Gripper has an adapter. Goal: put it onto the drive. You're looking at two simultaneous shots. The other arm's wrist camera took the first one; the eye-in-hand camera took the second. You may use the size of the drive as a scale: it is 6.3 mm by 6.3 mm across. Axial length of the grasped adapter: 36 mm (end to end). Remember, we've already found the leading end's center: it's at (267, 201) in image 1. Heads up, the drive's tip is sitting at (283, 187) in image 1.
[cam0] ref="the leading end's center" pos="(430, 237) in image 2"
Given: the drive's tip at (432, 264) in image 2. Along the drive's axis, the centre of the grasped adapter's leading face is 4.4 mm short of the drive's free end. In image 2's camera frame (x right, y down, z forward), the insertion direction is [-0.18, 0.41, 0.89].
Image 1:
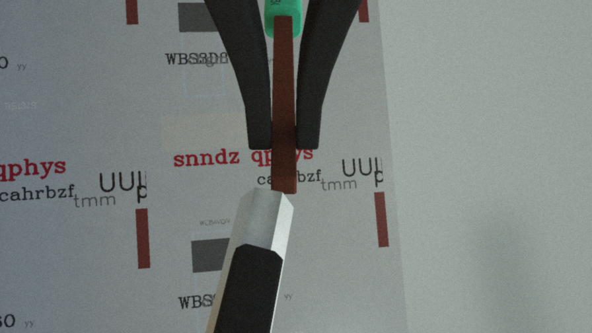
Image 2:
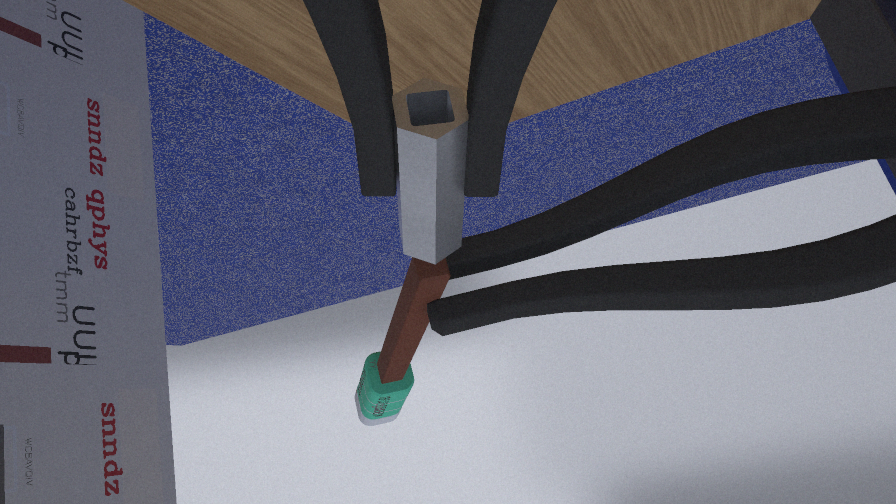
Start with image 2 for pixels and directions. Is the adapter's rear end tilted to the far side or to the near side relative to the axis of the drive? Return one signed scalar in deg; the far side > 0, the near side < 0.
4
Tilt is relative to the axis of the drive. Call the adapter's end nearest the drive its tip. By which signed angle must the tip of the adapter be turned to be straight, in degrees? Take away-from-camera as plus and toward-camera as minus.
+4°
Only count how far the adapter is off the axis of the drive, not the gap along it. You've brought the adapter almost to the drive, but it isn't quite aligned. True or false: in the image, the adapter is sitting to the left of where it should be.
True
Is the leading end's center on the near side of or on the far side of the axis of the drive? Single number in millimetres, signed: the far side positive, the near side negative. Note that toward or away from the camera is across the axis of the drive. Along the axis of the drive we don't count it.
3.2
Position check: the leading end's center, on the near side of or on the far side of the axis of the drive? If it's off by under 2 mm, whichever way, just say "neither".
far side
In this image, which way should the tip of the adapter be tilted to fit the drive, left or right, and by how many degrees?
Left, 11 degrees
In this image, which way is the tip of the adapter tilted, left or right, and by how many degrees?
Right, 11 degrees
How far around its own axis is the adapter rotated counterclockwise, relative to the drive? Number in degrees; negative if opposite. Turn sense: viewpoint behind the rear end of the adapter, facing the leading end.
-6
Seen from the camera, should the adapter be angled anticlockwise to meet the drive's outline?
Yes
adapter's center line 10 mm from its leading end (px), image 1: (259, 238)
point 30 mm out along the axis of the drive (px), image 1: (284, 297)
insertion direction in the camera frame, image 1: [-0.02, -0.72, 0.70]
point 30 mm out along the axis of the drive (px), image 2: (461, 190)
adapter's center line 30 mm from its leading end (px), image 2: (430, 134)
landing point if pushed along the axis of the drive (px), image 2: (426, 246)
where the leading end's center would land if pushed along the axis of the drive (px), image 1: (267, 187)
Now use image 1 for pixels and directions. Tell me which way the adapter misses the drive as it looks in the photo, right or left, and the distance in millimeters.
Left, 3.9 millimeters
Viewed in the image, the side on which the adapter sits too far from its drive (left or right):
Left
